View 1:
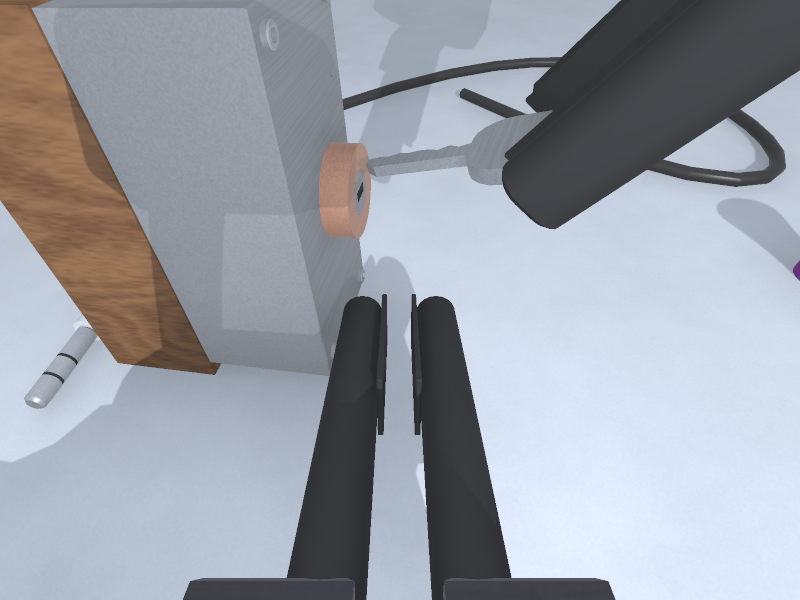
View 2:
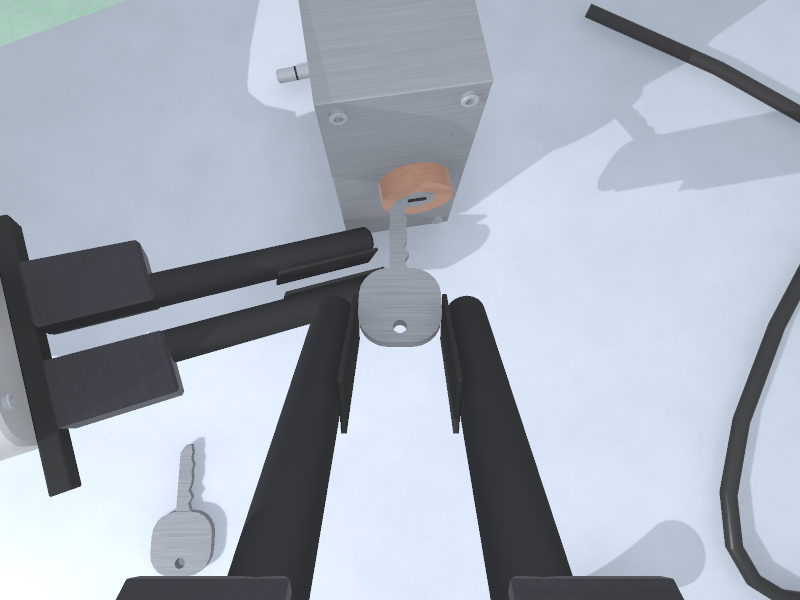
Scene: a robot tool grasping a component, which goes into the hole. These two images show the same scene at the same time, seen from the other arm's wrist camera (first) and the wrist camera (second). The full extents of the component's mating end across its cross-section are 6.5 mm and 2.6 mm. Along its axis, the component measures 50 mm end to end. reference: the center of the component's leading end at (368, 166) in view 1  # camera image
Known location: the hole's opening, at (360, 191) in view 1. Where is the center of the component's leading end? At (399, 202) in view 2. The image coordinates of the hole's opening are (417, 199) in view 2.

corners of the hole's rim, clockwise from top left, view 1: (362, 180), (363, 190), (358, 203), (356, 193)
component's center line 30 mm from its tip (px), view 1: (488, 151)
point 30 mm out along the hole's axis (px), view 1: (469, 198)
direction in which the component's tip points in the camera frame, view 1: [-0.90, -0.01, 0.44]
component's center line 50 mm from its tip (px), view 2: (399, 344)
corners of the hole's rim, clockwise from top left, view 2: (407, 199), (426, 196), (426, 199), (407, 202)
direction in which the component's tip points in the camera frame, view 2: [0.00, -0.89, 0.46]
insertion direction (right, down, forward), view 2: [-0.16, -0.97, 0.20]
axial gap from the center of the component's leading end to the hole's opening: 5 mm
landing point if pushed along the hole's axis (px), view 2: (397, 188)
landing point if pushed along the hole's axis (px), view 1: (348, 165)
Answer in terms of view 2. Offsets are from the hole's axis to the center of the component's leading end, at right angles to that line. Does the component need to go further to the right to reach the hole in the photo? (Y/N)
Y
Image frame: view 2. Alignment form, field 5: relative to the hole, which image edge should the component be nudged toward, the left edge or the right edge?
Right edge
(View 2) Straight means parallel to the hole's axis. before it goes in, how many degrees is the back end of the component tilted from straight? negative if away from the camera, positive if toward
+17°
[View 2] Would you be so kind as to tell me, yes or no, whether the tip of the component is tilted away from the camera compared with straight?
Yes
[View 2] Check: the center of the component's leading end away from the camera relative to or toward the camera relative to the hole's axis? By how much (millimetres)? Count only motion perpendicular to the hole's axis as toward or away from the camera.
toward, 13 mm
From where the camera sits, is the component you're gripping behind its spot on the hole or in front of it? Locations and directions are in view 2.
In front
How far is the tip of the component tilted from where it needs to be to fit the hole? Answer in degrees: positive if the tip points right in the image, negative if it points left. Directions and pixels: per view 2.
+8°
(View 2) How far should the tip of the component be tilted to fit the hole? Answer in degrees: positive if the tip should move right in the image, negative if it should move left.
-8°
